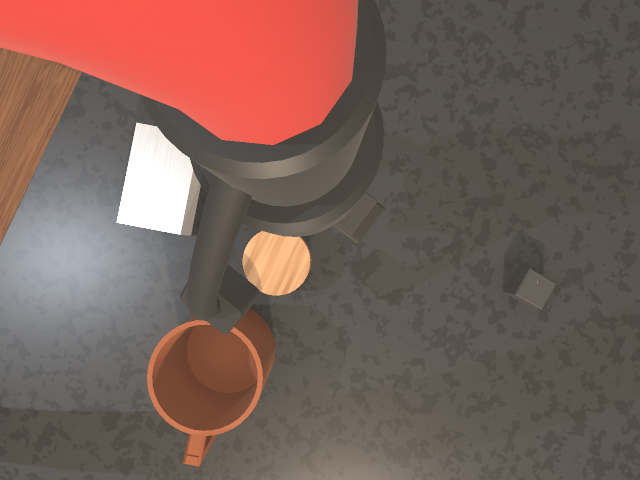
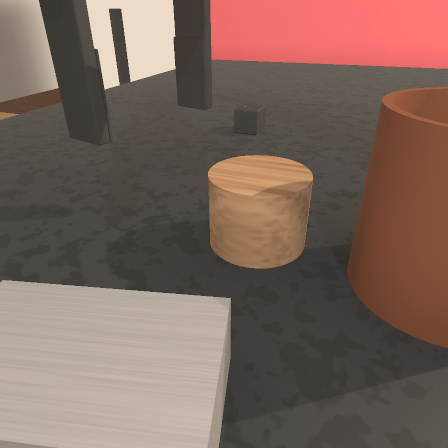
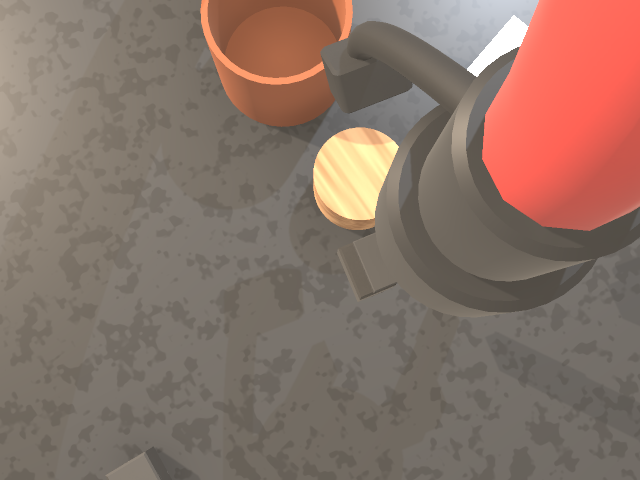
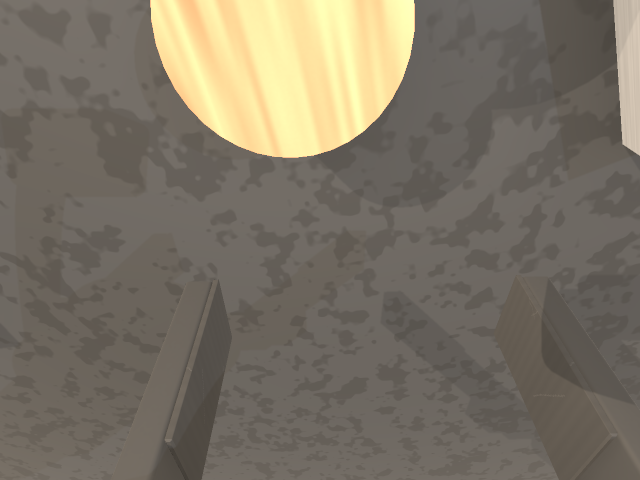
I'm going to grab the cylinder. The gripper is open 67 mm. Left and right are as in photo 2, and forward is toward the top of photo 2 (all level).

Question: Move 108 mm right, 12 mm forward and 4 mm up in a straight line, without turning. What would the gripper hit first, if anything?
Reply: Nothing
